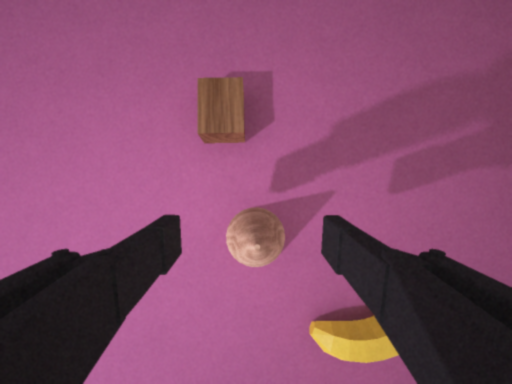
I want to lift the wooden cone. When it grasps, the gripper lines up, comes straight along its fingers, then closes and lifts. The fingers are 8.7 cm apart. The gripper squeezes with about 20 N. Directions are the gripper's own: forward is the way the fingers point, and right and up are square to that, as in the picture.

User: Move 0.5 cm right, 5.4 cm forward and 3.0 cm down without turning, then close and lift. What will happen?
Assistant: It's held firmly, and lifts cleanly.

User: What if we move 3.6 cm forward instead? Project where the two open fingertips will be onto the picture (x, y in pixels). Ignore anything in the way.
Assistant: [196, 218] and [307, 218]

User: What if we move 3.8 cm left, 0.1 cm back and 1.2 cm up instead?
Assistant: [116, 216] and [261, 217]

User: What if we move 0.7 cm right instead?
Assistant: [193, 234] and [333, 235]

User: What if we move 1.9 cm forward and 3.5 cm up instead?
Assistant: [188, 174] and [315, 175]

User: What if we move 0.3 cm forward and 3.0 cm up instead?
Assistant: [180, 186] and [323, 187]

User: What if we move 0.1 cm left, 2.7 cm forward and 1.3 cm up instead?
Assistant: [191, 203] and [308, 204]

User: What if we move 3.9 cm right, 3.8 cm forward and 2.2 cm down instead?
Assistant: [246, 243] and [351, 243]

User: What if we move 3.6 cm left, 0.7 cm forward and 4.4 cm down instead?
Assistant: [134, 292] and [262, 292]
